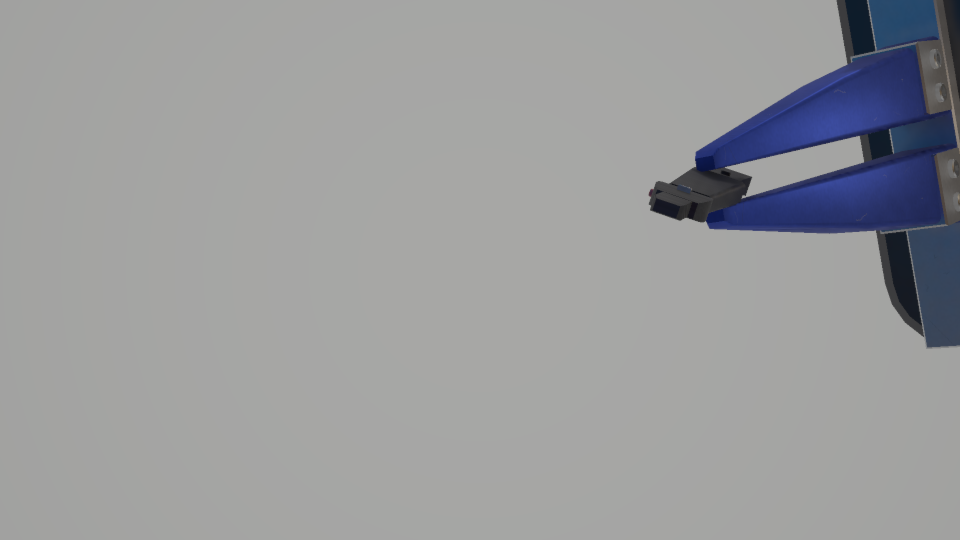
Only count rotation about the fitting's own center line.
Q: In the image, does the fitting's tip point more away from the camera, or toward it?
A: Toward
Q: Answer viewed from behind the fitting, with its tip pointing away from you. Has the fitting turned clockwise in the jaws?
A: No
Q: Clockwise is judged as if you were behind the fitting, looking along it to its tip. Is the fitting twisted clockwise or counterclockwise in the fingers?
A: Counterclockwise
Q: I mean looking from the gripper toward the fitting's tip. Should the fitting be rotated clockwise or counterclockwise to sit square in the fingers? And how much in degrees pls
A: Clockwise, 29.0 degrees
